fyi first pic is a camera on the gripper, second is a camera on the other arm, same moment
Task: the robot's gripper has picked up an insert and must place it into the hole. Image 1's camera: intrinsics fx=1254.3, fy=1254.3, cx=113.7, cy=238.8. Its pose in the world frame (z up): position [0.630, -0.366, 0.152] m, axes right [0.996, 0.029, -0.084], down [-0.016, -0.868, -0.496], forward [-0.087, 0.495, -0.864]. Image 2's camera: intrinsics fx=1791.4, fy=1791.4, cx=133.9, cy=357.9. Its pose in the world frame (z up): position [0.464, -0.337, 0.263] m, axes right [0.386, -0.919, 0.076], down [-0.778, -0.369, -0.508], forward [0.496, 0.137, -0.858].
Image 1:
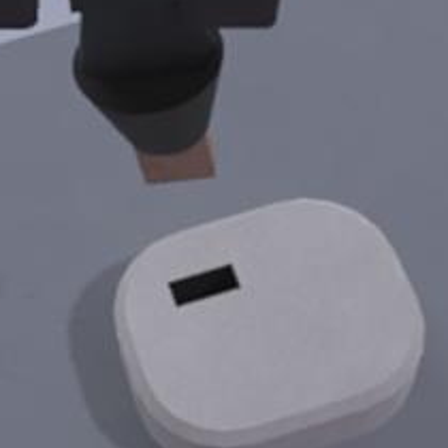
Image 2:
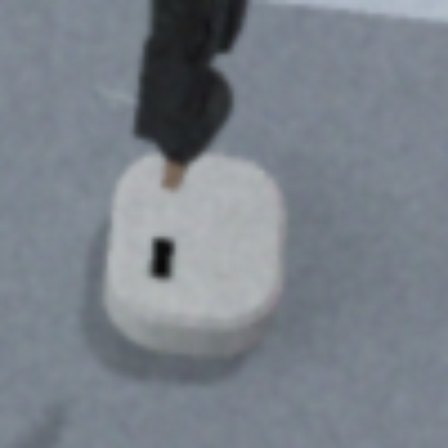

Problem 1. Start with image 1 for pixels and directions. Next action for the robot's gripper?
Tilt the insert's top 6° right, pivoting on its leading end. Roll it 16° counterclockwise, as seen from its top. Shift the insert 1.9 mm right and 0.6 mm farther from the camera. Then guide it straight in.
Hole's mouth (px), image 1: (204, 285)
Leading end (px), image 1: (180, 171)
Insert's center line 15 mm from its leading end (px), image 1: (156, 89)
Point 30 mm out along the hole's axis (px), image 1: (197, 148)
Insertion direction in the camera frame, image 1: [0.08, 0.50, 0.86]
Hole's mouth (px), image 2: (162, 258)
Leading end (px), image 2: (177, 171)
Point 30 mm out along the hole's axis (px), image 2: (179, 149)
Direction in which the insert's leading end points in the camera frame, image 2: [-0.06, 0.41, 0.91]
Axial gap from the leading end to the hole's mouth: 26.8 mm
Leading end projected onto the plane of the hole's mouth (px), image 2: (161, 268)
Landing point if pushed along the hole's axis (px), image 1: (189, 290)
